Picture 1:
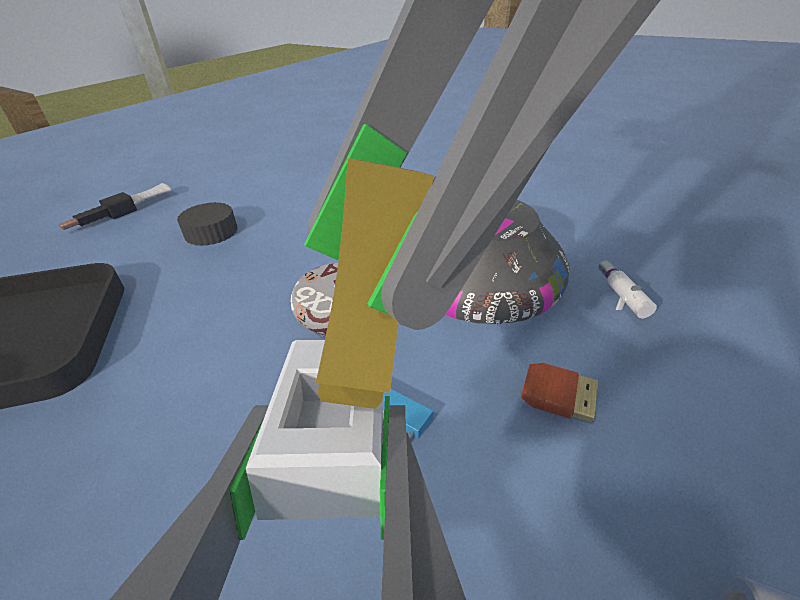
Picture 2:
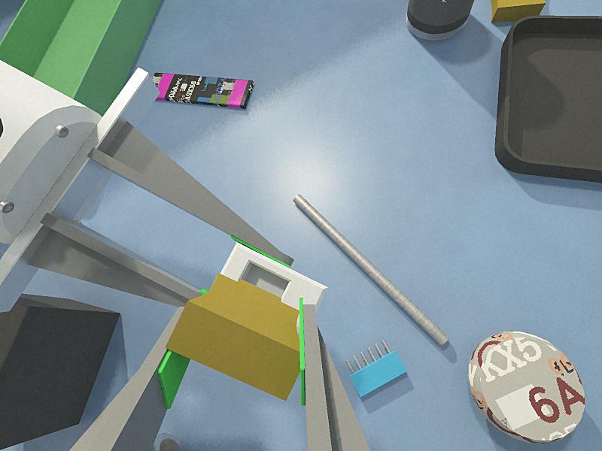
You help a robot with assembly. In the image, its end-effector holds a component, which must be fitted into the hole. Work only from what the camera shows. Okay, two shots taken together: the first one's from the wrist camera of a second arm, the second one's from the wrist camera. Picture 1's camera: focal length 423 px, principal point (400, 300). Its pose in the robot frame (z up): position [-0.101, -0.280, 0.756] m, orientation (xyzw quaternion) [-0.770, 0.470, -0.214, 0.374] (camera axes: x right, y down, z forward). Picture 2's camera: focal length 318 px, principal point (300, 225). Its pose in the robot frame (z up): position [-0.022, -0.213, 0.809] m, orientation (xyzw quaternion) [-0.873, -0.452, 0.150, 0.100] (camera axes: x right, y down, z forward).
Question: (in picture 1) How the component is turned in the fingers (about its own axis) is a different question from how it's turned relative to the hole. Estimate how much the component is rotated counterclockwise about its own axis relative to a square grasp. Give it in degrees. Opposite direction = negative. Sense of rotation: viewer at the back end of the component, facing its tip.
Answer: -27
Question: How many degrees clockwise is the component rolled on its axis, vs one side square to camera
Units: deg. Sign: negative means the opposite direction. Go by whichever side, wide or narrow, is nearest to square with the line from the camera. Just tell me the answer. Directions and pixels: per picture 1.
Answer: -2
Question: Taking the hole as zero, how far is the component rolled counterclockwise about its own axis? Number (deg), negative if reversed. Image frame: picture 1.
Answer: 1
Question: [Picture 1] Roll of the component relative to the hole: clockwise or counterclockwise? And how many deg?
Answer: Counterclockwise, 1°
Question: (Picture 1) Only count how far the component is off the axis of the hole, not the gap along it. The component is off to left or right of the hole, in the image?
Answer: Right
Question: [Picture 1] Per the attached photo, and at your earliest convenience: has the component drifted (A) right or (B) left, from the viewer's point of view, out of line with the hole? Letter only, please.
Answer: A
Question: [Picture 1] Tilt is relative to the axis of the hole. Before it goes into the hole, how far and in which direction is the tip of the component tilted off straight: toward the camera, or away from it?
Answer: 7° toward the camera
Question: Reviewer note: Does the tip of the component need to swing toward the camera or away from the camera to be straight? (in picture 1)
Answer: The tip needs to swing 7° away from the camera.
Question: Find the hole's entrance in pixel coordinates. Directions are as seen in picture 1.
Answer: (321, 395)
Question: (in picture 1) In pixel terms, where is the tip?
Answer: (350, 385)
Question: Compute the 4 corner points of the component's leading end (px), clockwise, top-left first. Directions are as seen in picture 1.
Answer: (329, 366), (375, 372), (375, 408), (321, 401)
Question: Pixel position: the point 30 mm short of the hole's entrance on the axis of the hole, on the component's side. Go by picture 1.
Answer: (309, 269)
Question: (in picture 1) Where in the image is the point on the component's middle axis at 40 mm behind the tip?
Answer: (382, 202)
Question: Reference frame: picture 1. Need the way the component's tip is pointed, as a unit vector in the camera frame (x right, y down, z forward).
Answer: [-0.18, 0.94, 0.30]
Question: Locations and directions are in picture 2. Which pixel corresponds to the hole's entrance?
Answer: (261, 286)
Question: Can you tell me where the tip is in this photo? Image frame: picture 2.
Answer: (254, 300)
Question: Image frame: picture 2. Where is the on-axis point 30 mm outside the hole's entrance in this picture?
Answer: (251, 285)
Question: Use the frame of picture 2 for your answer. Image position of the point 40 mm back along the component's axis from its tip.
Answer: (241, 341)
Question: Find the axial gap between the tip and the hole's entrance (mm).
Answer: 2.3 mm
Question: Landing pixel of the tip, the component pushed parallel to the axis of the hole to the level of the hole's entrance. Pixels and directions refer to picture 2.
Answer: (254, 300)
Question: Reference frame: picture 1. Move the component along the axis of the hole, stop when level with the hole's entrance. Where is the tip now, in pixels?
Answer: (351, 394)
